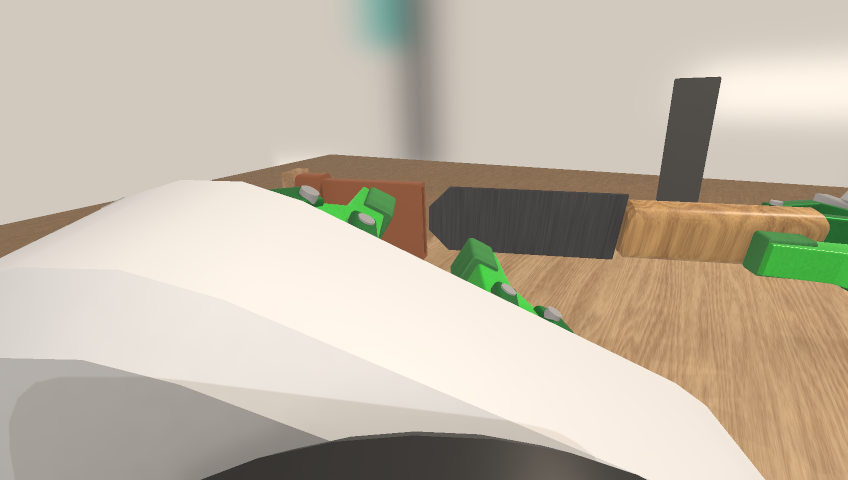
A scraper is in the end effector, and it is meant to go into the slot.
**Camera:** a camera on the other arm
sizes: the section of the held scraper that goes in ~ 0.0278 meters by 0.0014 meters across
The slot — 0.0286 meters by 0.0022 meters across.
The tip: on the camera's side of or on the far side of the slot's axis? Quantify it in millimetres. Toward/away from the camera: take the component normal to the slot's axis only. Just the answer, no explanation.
camera's side, 2 mm
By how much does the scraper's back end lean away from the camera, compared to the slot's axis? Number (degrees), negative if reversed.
13
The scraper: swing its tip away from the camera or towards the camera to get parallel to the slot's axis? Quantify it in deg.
away, 13 degrees
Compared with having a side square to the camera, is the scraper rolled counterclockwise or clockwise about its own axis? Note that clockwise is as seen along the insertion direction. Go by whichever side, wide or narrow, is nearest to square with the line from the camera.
counterclockwise
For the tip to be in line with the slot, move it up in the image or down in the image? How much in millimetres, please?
down, 2 mm
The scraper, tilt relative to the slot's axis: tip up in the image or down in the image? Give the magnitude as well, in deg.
down, 1 degree
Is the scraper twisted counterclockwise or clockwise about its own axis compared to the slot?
counterclockwise
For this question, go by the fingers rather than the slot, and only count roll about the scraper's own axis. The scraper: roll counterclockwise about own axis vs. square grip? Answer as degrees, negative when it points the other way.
10
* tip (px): [429, 218]
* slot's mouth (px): [423, 221]
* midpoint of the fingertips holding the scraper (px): [734, 239]
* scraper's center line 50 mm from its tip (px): [558, 224]
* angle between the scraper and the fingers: 3 degrees
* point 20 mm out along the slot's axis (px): [472, 225]
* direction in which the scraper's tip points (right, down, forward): [-0.99, -0.06, 0.12]
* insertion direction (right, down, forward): [-0.94, -0.09, 0.34]
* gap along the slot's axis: 3 mm
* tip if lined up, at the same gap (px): [430, 222]
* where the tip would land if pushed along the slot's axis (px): [422, 217]
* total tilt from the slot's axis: 13 degrees
